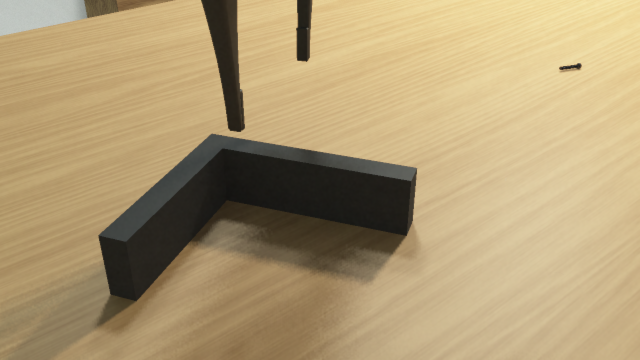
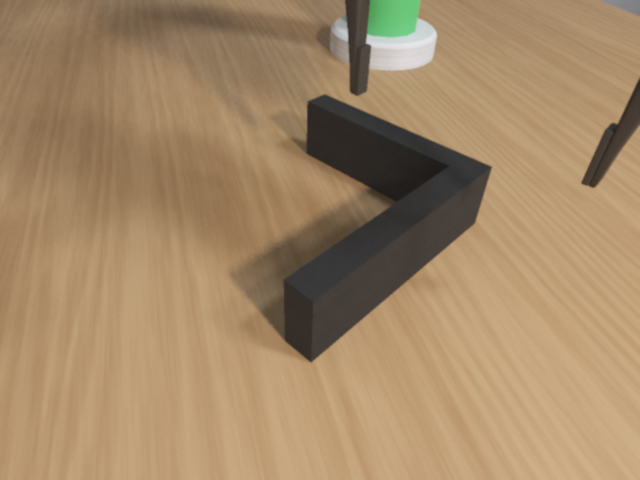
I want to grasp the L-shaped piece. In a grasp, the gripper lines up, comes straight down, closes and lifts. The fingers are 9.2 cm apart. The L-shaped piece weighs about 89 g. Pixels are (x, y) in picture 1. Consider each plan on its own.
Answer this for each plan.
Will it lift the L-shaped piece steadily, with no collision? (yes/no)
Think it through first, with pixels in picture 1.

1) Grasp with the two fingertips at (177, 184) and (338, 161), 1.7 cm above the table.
Way in: clear.
The fingers overlap it by 1.7 cm from their tips.
They meet a corner or a slope.
That's too steep for friction to hold.
Answer: no

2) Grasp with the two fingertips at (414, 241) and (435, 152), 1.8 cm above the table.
Way in: clear.
Between the pads: nothing. They close 0.2 cm to the side of it.
Answer: no

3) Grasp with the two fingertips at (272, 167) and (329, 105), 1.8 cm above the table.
Way in: a finger hits the L-shaped piece at (275, 145).
Answer: no
